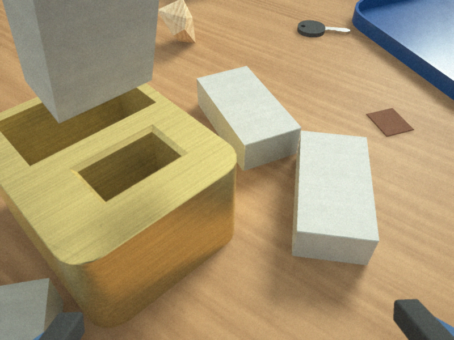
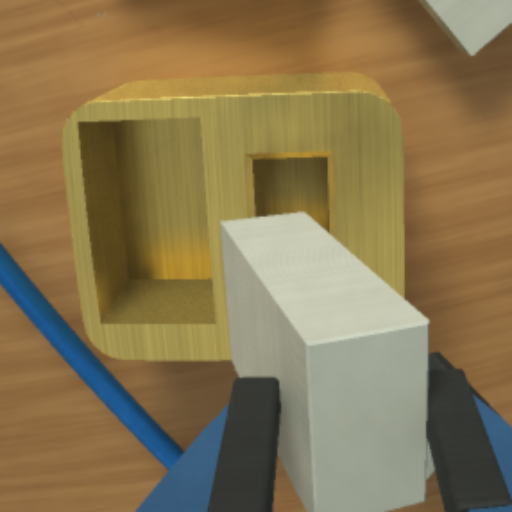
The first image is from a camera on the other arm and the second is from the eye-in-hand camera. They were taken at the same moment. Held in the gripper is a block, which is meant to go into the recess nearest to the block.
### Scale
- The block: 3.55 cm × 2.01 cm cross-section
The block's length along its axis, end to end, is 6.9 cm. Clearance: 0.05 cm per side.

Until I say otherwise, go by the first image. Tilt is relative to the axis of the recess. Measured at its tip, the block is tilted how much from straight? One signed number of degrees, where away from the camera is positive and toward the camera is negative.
+16°

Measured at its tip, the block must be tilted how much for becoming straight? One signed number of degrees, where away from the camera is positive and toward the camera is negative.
-16°

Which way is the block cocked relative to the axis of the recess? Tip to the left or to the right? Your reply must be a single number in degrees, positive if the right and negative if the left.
-7

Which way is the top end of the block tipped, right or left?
It's tipped right.

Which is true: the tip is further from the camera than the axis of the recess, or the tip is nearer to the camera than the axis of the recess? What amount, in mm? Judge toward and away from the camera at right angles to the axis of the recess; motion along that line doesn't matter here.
3 mm further

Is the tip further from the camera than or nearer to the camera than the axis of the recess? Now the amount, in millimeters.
3 mm further

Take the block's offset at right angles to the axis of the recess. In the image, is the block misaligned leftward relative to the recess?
Yes

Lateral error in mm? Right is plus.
-6 mm
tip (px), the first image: (91, 81)
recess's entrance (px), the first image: (129, 160)
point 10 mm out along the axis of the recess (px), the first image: (125, 142)
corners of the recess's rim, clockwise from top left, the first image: (76, 168), (151, 128), (181, 152), (104, 198)
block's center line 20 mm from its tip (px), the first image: (87, 35)
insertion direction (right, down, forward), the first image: [-0.01, 0.68, 0.73]
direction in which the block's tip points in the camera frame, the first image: [-0.22, 0.49, 0.84]
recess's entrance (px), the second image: (292, 222)
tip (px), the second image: (266, 287)
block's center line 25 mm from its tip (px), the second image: (295, 327)
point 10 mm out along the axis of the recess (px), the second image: (290, 232)
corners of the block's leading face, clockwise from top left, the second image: (220, 221), (303, 211), (310, 347), (231, 359)
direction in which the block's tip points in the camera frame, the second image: [-0.32, -0.16, 0.93]
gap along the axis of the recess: 37 mm
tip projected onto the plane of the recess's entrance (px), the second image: (275, 238)
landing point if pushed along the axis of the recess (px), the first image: (112, 159)

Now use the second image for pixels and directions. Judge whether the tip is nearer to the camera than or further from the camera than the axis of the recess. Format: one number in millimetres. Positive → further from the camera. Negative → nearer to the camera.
6

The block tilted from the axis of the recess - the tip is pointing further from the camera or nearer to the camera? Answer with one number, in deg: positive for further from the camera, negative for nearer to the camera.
4

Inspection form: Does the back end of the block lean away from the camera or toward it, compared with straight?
The back end leans 4° toward the camera.
